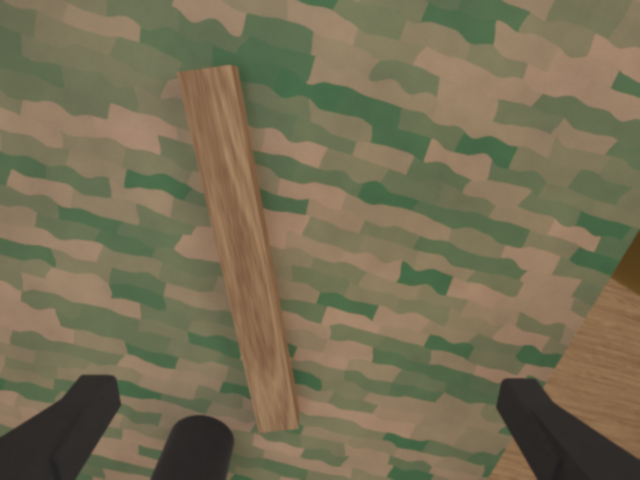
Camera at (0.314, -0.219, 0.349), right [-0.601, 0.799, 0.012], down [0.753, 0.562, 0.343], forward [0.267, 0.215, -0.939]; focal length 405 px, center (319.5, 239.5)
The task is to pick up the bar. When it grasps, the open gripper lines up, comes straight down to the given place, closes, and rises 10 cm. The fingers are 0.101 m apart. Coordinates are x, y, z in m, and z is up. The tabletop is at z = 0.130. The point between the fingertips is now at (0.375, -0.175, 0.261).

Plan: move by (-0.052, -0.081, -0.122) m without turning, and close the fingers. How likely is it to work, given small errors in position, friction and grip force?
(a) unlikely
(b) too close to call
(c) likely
b

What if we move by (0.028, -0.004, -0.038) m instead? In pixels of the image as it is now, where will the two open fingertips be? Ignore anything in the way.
(121, 363) and (392, 366)

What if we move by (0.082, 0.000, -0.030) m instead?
(55, 474) and (316, 475)

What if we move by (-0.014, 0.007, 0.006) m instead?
(159, 386) and (568, 389)

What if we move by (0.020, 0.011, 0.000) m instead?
(121, 454) and (474, 456)
